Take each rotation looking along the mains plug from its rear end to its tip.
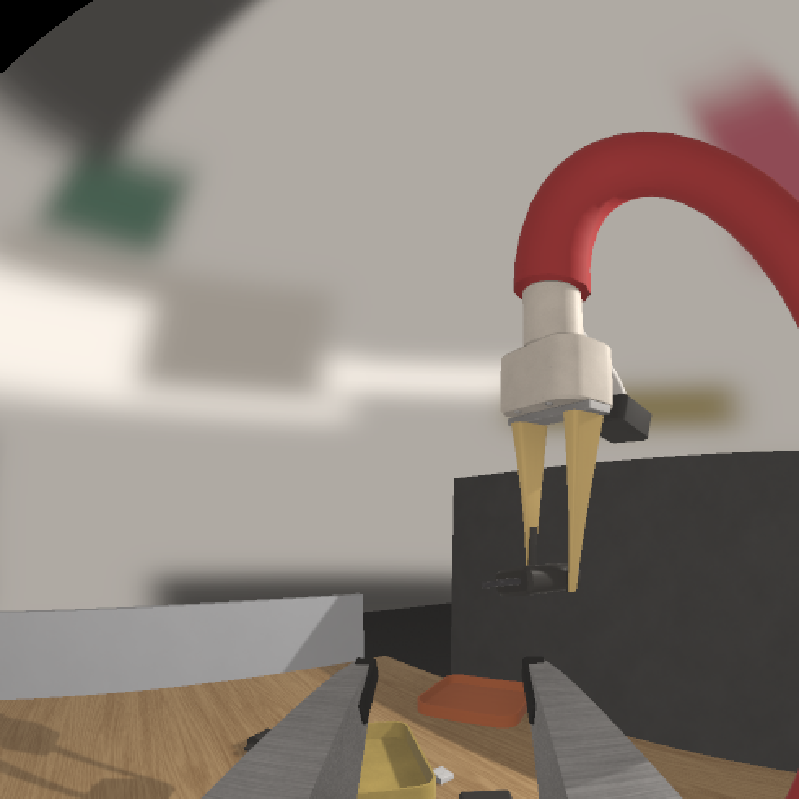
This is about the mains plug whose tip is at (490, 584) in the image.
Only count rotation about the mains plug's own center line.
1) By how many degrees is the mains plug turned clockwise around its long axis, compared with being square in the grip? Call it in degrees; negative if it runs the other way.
14
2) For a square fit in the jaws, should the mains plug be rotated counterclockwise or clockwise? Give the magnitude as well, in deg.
counterclockwise, 14°
